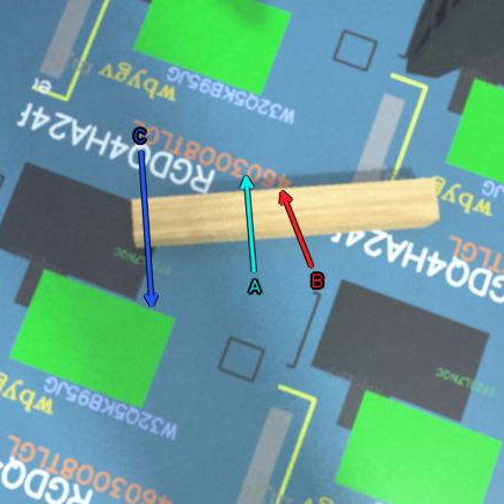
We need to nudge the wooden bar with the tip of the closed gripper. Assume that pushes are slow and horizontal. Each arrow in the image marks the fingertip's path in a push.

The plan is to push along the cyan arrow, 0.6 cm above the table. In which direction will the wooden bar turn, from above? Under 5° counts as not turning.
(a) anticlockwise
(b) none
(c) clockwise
c

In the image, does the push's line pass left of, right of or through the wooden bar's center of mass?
Left of it

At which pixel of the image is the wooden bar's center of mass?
[282, 213]

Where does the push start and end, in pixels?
From [253, 271] to [246, 178]
